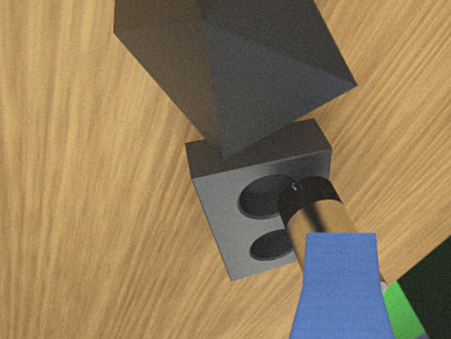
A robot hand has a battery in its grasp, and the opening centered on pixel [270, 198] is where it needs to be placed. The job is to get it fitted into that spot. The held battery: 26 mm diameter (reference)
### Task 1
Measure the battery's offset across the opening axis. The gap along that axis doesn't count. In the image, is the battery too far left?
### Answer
No
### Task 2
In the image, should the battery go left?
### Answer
Yes
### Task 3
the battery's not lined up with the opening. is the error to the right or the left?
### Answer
to the right
